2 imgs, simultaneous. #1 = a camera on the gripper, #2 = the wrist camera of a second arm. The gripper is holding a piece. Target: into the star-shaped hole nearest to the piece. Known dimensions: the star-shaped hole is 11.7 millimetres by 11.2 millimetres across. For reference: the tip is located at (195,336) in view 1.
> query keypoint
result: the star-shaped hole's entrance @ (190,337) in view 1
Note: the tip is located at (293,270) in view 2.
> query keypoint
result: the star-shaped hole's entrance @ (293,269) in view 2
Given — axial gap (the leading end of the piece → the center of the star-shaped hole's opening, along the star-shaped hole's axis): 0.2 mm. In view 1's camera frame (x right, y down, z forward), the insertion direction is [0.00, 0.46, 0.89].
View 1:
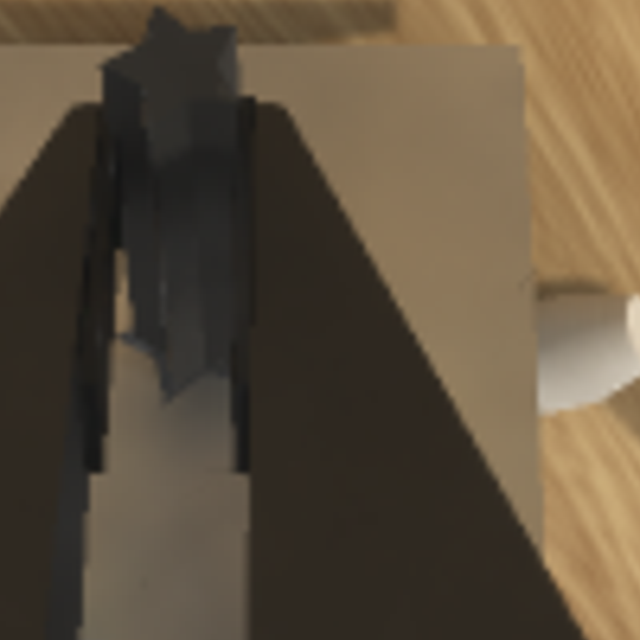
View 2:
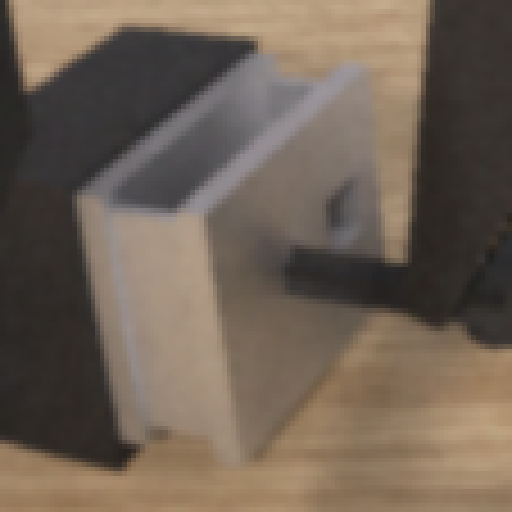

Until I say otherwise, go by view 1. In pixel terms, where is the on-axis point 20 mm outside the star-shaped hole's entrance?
(181,225)

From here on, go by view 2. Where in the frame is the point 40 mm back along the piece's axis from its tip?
(492,302)

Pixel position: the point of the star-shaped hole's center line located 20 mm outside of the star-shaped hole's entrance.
(390,285)

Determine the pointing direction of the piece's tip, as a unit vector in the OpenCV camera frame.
[-0.94, -0.08, 0.33]

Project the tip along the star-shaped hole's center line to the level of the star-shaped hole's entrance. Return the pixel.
(292,270)

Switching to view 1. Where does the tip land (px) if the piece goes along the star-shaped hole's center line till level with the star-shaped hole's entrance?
(195,337)

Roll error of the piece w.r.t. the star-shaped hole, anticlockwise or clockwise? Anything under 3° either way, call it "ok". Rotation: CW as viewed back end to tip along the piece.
ok

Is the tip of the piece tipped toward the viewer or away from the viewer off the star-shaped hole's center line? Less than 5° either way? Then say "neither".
neither
